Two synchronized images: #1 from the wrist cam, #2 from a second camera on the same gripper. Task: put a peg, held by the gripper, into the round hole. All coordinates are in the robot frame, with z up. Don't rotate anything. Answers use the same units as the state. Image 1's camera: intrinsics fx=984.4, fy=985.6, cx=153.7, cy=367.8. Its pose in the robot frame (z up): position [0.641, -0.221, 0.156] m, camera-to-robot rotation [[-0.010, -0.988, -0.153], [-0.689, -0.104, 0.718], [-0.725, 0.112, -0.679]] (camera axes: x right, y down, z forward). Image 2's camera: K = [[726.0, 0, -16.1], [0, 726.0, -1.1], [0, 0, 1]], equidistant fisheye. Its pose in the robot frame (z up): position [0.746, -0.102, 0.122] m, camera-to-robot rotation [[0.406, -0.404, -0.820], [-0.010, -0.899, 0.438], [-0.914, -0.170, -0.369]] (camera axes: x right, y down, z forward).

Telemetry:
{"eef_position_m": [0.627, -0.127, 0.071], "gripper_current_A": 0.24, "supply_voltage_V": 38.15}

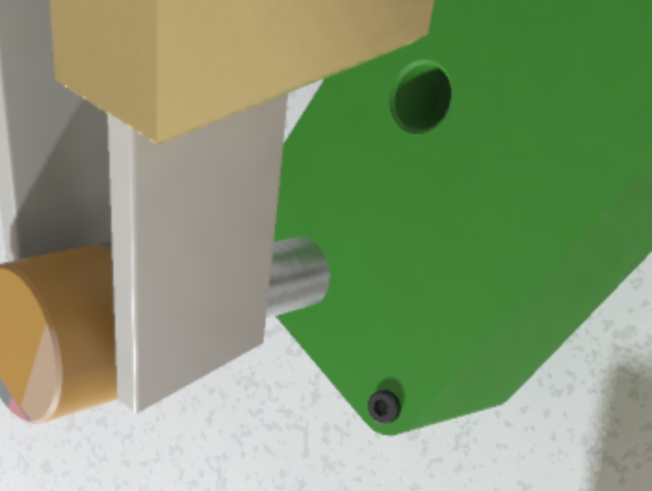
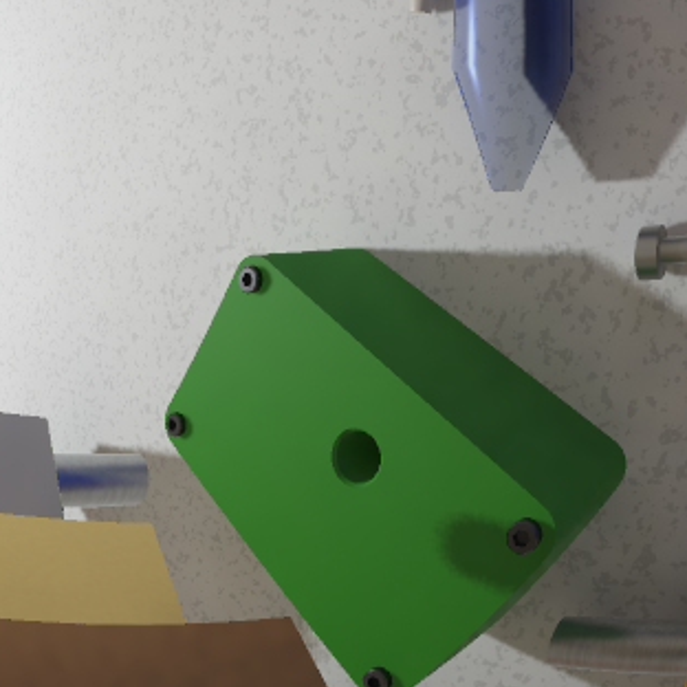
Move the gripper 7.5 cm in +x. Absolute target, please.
[0.702, -0.127, 0.071]
